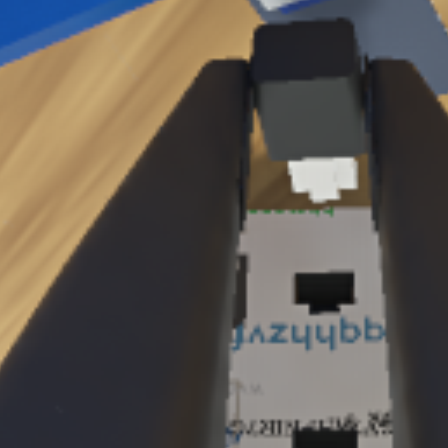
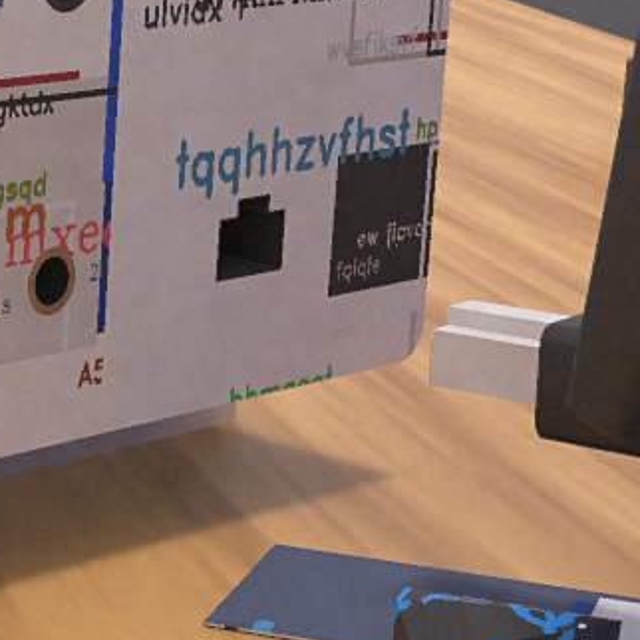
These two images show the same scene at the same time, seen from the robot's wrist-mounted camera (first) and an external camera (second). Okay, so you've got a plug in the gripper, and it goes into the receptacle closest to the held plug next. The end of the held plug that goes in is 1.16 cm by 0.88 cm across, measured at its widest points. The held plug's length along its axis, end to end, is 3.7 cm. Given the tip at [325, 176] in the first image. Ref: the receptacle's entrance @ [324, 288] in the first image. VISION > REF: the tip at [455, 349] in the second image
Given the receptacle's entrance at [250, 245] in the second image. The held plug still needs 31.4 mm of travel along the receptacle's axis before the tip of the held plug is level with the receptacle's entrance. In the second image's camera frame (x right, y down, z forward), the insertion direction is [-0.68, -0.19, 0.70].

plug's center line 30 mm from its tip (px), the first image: [307, 77]
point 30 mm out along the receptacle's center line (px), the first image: [322, 210]
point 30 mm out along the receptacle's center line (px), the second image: [453, 289]
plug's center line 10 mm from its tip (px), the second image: [533, 362]
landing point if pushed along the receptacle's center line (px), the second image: [243, 299]
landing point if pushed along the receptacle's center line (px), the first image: [327, 260]

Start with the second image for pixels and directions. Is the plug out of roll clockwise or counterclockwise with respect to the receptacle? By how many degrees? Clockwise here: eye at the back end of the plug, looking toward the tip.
0°

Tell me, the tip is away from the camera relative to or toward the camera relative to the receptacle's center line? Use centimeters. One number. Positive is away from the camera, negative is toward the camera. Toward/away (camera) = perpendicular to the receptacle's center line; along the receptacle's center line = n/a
0.1

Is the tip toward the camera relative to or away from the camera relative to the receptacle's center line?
away

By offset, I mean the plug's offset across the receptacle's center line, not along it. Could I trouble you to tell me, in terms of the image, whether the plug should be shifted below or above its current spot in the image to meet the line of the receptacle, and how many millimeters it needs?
Above, 7 mm

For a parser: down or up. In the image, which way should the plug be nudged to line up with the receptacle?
up

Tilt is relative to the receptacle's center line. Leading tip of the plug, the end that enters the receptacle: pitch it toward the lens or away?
Away

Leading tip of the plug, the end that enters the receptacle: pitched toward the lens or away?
Toward the lens

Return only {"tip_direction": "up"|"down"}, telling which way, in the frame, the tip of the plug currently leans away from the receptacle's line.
{"tip_direction": "down"}

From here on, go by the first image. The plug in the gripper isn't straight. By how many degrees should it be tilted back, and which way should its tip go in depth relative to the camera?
2°, tip toward the camera

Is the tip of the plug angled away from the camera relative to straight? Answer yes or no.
yes
